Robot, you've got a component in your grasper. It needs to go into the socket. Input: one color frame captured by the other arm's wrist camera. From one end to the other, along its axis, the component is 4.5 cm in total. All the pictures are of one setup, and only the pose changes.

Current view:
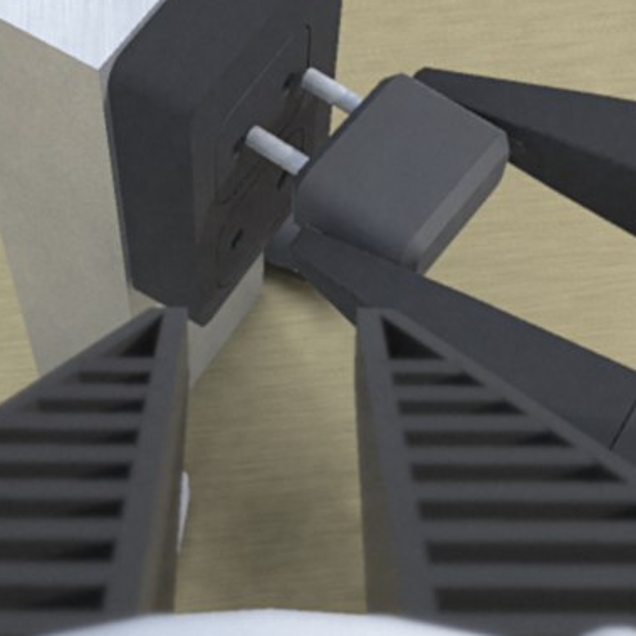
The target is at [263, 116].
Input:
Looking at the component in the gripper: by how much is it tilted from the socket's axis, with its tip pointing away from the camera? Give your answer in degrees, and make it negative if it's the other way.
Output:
3

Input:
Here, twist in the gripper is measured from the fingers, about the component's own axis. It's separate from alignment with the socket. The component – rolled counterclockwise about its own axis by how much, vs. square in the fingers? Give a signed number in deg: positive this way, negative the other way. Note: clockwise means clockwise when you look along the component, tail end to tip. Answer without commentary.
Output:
0

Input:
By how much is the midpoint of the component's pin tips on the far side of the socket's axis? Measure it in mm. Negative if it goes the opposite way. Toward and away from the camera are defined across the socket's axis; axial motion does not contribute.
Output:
2
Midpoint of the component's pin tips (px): [277, 104]
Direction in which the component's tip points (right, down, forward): [-0.80, -0.54, 0.26]

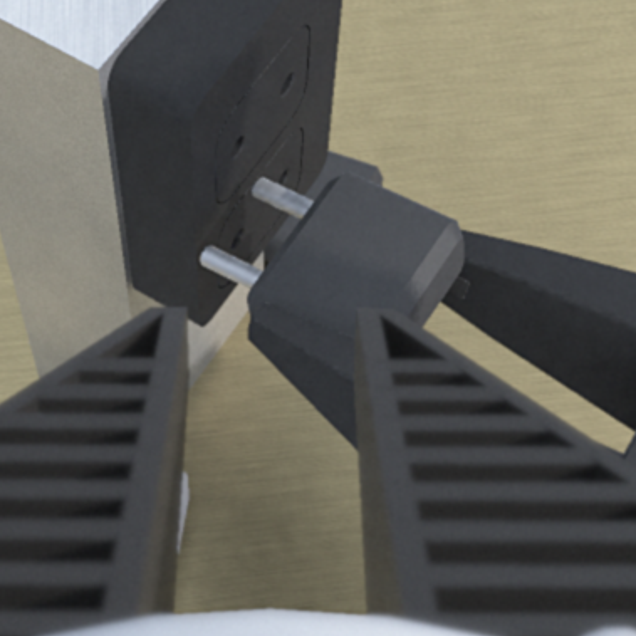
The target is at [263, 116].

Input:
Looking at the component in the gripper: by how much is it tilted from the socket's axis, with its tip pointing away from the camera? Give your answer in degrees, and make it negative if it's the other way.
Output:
7

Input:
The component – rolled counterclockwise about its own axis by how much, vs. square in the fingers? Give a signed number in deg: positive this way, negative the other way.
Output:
29
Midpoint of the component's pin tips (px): [231, 219]
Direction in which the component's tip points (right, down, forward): [-0.83, -0.44, 0.35]

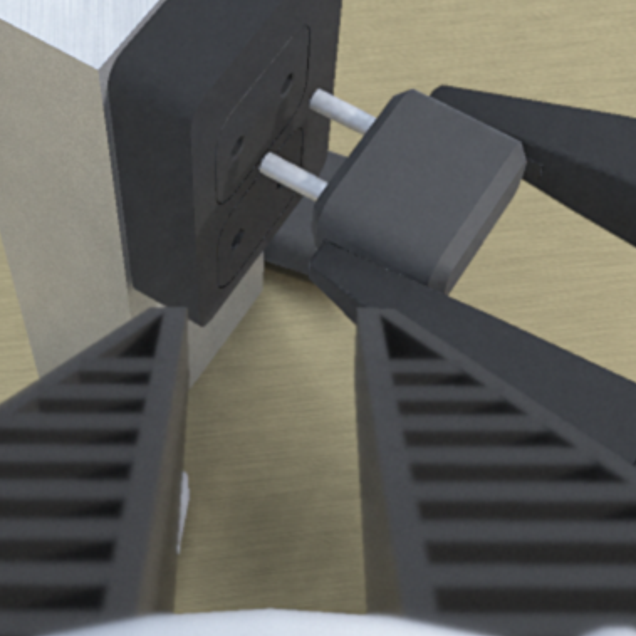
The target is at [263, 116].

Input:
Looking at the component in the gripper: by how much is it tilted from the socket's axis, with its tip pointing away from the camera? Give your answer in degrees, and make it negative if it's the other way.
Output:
0

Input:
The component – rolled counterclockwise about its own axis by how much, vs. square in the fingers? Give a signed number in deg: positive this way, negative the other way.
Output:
0

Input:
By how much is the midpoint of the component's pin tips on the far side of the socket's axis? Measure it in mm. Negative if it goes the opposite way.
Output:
0
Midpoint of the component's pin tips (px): [288, 129]
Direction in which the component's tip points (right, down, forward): [-0.85, -0.48, 0.23]

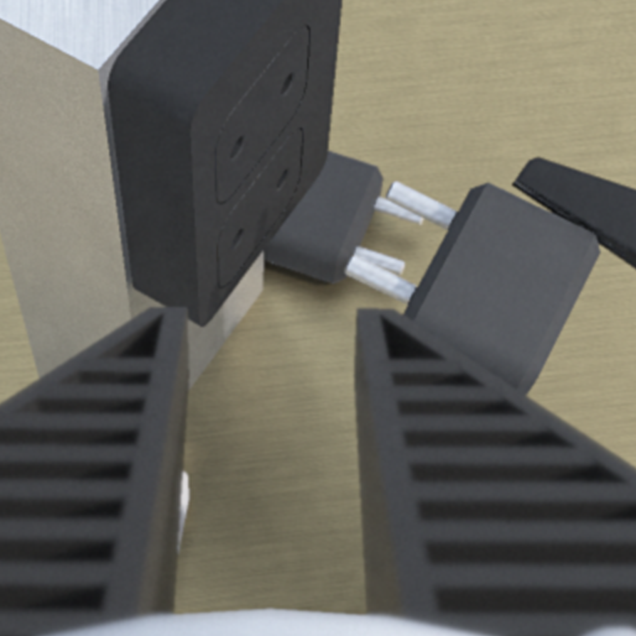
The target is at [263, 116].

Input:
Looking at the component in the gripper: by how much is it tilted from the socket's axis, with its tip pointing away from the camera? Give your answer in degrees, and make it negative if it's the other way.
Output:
-6

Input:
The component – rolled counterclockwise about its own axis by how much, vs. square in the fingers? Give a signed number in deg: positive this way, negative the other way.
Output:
-16

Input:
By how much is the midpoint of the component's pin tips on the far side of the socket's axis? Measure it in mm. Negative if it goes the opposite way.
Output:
14
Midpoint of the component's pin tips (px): [368, 226]
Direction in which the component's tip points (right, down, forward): [-0.88, -0.46, 0.12]
